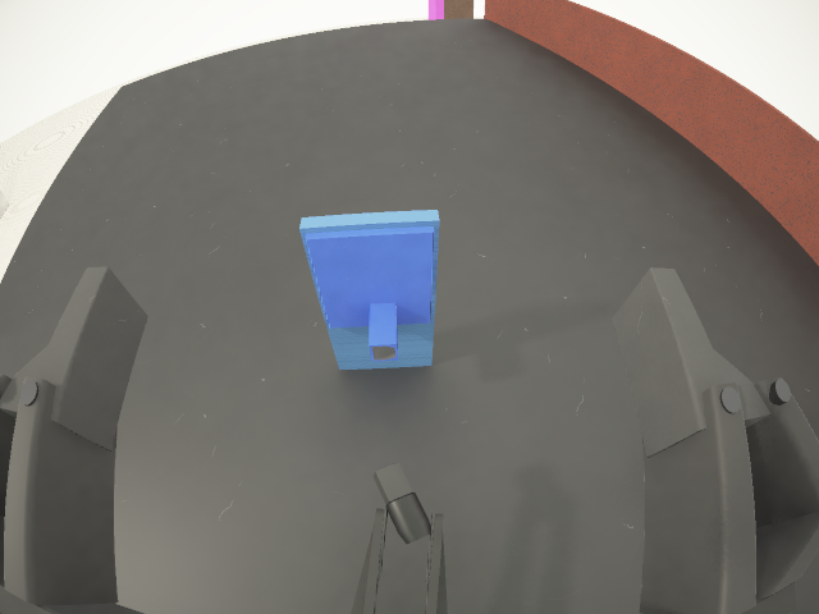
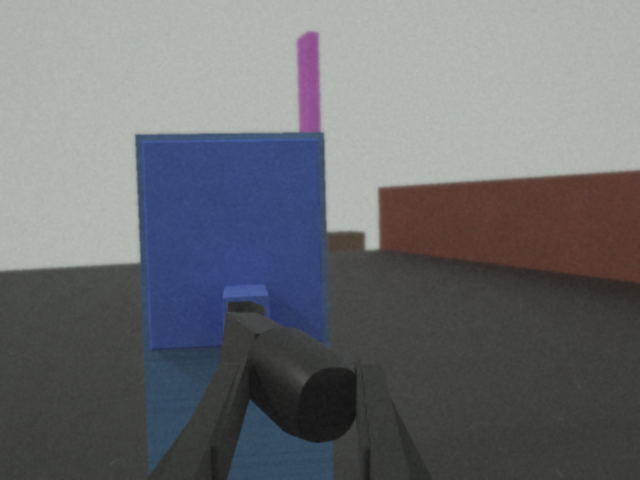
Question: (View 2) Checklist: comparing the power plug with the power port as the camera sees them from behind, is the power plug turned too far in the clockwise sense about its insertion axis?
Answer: Yes

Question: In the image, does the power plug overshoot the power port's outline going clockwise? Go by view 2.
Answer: Yes.

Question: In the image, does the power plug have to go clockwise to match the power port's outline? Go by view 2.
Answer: No.

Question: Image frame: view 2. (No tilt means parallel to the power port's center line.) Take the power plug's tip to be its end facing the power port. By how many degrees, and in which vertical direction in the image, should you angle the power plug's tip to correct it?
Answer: 6° down

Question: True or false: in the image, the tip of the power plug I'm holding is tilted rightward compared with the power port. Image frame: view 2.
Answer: False

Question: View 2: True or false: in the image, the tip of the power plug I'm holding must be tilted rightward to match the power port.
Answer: True

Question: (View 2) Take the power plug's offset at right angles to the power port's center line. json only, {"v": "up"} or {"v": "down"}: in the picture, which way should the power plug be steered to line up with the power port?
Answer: {"v": "down"}

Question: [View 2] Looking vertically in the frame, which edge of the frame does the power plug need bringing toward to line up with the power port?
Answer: The bottom edge

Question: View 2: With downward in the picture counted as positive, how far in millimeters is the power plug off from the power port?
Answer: -8.5 mm
